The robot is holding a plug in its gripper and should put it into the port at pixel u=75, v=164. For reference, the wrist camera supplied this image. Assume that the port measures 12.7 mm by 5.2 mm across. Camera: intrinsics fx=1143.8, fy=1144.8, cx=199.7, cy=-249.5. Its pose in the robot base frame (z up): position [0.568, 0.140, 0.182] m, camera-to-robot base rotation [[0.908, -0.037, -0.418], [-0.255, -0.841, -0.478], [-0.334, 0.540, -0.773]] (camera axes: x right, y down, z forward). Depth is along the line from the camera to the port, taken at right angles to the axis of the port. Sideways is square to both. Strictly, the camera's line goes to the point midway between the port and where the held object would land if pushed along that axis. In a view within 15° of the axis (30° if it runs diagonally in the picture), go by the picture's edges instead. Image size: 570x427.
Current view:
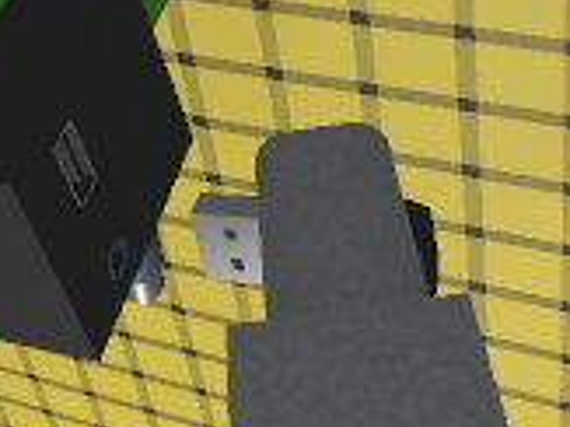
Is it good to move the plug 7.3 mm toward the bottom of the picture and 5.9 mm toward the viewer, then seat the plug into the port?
No. That move goes the wrong way. Swing the plug's back end 3° toward the bottom of the picture, pivoting on its tip. Roll it 13° anticlockwise, as seen from its back end. Move the plug 7.3 mm toward the top of the picture and 5.9 mm toward the viewer. Then push it straight in.
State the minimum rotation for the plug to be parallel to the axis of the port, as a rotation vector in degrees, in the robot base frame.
[0, -4, -1]
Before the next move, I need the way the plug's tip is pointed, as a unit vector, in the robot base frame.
[-1.00, -0.02, 0.06]
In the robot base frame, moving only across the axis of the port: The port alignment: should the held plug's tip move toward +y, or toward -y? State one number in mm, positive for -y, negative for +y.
-9.0
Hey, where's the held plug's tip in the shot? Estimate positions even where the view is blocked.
(202, 235)
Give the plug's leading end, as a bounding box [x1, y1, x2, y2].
[189, 190, 215, 280]
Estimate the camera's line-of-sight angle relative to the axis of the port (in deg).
60
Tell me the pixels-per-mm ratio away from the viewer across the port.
3.3
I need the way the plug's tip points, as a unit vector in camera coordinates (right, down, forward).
[-0.92, 0.09, 0.38]
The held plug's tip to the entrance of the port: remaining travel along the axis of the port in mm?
19.6 mm
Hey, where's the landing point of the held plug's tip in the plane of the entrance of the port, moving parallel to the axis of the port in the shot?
(86, 217)
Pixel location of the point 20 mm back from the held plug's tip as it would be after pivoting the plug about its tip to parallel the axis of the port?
(333, 255)
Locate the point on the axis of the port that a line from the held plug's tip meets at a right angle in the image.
(193, 179)
